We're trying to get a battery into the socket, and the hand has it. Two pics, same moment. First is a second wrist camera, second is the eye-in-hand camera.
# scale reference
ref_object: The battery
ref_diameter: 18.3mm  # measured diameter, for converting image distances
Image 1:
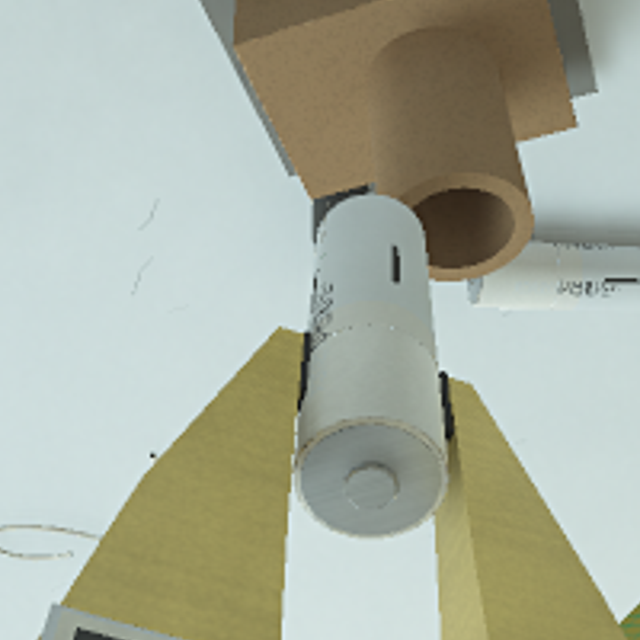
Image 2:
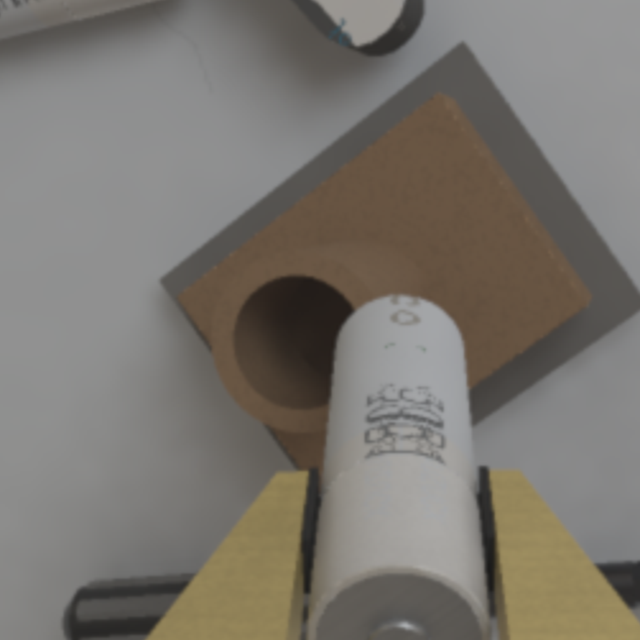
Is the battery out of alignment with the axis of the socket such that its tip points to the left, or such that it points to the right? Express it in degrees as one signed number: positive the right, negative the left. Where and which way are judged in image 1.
1
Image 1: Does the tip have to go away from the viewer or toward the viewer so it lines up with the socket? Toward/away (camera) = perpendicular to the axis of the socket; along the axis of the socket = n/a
away
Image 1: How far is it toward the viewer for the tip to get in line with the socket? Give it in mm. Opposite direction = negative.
-7.6
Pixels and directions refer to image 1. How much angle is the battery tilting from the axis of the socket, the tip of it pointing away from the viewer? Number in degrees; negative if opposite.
21
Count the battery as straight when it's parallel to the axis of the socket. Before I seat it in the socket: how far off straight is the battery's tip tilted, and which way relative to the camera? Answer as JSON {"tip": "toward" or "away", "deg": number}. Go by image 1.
{"tip": "away", "deg": 21}
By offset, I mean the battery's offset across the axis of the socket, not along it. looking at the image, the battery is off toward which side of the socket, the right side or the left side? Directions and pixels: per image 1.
the left side
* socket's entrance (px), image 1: x=458, y=229
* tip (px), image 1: x=370, y=243
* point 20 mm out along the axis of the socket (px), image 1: x=472, y=315
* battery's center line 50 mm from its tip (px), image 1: x=370, y=410
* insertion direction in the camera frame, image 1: [-0.08, -0.76, 0.64]
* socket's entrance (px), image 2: x=298, y=343
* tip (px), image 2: x=399, y=353
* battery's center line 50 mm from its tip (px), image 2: x=399, y=555
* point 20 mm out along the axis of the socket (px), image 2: x=259, y=361
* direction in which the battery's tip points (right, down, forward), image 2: [-0.02, -0.49, 0.87]
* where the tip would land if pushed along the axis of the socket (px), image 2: x=409, y=346
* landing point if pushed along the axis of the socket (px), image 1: x=367, y=211
